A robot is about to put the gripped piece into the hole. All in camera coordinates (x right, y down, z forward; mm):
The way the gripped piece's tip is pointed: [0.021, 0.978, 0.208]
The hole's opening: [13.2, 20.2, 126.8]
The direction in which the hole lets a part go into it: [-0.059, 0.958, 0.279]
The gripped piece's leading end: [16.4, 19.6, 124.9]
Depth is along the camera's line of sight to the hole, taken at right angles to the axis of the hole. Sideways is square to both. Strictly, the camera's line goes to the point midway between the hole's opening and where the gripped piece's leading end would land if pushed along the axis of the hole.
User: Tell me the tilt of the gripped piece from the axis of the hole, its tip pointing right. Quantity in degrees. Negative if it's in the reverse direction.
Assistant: +5
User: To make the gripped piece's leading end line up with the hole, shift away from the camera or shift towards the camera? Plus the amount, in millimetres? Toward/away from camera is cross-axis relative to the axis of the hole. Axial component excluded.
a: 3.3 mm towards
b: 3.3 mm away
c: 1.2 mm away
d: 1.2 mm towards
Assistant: c
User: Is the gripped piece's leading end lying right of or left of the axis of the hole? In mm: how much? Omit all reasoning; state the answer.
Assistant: Right, 3.3 mm
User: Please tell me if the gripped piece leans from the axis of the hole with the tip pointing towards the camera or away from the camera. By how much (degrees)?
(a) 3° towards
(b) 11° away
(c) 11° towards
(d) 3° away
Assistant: a
